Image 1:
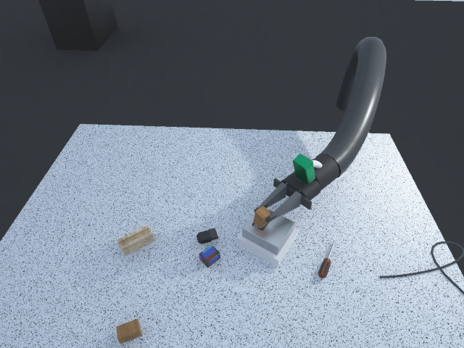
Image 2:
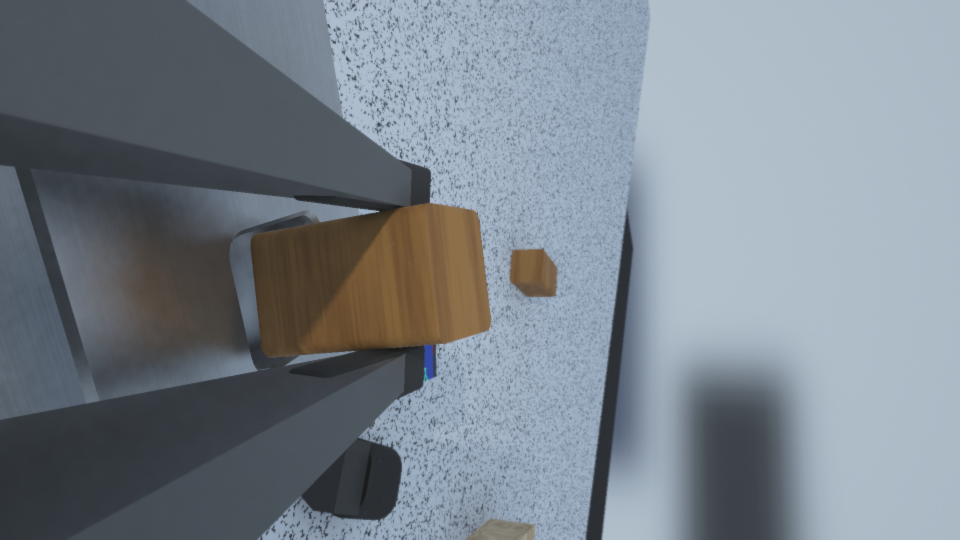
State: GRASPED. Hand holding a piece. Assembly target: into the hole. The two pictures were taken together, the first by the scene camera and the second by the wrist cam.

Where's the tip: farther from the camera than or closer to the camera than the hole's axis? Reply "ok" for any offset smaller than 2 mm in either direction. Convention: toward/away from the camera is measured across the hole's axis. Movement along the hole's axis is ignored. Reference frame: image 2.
ok
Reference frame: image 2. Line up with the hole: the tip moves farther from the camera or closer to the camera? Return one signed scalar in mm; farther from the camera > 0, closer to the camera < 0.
1.0
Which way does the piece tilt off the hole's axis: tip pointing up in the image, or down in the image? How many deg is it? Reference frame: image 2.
down, 6°
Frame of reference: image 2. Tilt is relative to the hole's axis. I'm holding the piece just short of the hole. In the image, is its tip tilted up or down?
Down
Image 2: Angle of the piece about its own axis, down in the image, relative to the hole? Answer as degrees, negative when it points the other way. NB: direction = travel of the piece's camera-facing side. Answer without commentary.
-15
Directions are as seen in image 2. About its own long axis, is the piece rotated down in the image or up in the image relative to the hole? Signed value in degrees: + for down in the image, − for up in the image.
-15
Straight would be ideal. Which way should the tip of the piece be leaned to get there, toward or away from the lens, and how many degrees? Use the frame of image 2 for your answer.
Toward the lens, 2°
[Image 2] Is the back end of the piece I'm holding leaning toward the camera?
Yes.
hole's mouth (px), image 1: (260, 223)
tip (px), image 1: (260, 222)
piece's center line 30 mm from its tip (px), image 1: (262, 213)
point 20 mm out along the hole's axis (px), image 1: (260, 217)
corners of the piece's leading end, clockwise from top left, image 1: (252, 221), (260, 215), (268, 223), (260, 228)
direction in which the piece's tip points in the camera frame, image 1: [-0.09, 0.68, 0.73]
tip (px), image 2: (297, 292)
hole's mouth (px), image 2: (289, 288)
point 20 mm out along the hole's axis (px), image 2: (377, 287)
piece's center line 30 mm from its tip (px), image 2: (433, 274)
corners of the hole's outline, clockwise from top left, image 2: (229, 240), (315, 211), (337, 326), (259, 376)
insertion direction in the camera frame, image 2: [-0.93, 0.02, 0.36]
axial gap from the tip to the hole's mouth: 2.6 mm
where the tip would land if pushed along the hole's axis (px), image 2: (286, 292)
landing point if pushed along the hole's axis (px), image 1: (260, 223)
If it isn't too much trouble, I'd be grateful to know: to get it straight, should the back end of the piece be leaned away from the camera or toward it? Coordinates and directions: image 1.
Away
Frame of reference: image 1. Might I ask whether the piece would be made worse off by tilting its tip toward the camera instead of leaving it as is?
No
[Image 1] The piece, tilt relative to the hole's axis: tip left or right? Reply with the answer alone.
left
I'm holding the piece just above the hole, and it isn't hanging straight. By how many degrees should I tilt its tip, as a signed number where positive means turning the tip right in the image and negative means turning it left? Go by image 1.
5°
